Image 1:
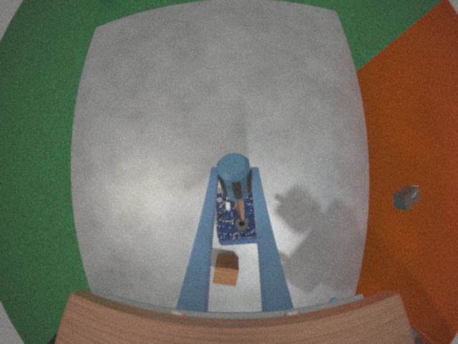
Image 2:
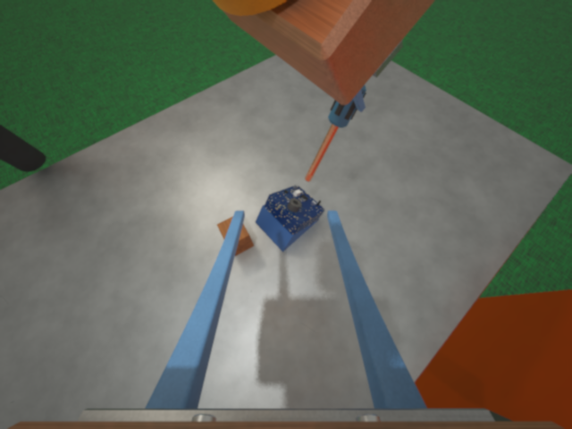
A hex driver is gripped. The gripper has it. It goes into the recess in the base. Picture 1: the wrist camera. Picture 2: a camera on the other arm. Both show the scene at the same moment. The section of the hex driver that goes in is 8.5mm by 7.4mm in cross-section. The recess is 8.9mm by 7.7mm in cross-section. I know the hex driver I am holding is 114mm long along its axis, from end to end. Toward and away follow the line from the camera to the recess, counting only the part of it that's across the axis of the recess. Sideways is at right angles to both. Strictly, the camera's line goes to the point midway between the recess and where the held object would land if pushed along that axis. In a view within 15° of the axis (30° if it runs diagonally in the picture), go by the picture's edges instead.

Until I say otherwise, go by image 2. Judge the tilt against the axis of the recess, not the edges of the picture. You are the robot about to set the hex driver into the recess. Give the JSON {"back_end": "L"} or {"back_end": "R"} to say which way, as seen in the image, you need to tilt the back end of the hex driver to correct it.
{"back_end": "R"}
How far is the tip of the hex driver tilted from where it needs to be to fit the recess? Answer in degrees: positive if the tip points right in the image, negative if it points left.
+2°
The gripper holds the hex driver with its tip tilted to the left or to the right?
The tip is tilted to the right.
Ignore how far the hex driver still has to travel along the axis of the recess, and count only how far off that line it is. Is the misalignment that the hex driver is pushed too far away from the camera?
No
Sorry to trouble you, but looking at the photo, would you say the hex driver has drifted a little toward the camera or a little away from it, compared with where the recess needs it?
toward
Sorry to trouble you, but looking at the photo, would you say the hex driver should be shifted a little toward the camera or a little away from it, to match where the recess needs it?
away
